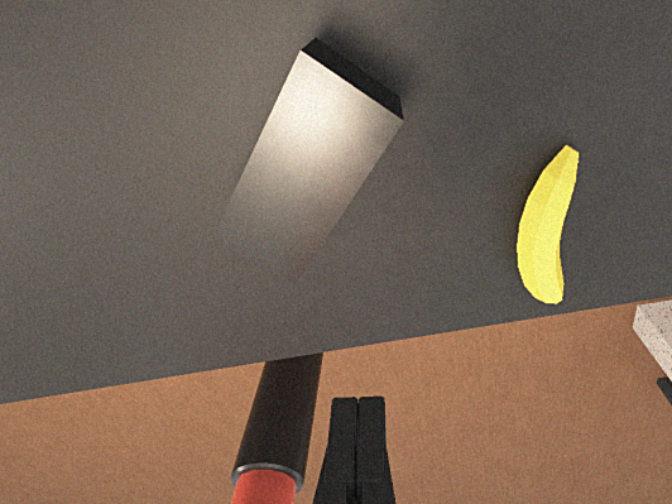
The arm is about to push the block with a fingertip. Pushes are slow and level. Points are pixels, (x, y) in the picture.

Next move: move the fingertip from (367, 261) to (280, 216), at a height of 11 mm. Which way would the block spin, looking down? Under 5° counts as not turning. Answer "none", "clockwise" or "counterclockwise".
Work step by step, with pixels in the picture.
In the picture, it goes mostly left.
The center of mass is at (304, 170). Projected to the push's height, it's at (308, 161).
The push's line passes below the center of mass.
Pushing left, below the center of mass, turns it clockwise.
Answer: clockwise
